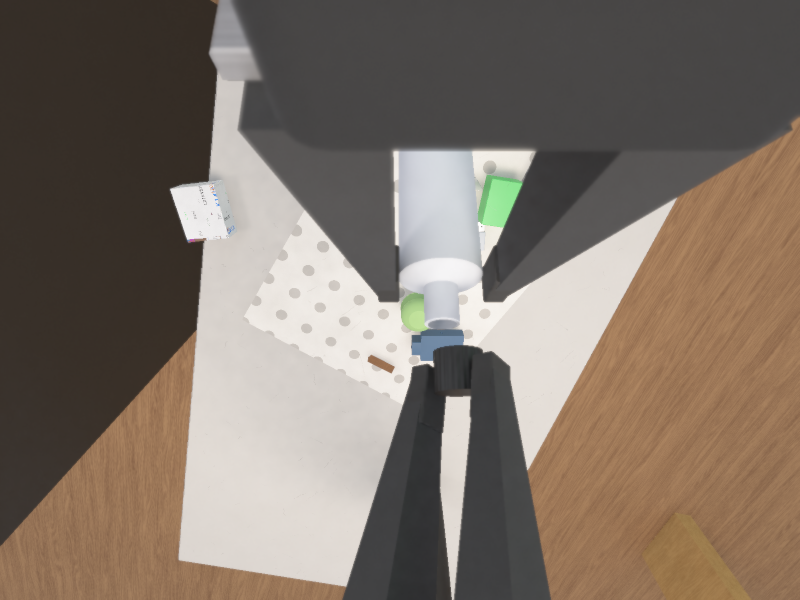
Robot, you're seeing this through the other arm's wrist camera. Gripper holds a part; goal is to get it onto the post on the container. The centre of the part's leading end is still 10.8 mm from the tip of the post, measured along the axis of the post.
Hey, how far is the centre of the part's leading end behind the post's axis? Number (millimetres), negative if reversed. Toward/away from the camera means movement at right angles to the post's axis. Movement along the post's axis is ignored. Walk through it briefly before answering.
Leading end at (457, 351), post at (442, 324)
Gap along the axis ≈ 10.8 mm
Pushed straight on, it lands at (456, 327)
Its miss has a component of 3.6 px away from the viewer
Scale that way ≈ 0.75 px/mm
Offset = 3.6 / 0.75 = 4.8 mm
Final answer: 4.8

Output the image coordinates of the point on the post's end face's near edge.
(441, 318)

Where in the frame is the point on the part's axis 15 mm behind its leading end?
(459, 386)

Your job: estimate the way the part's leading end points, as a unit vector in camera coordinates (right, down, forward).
[0.00, -0.93, 0.37]
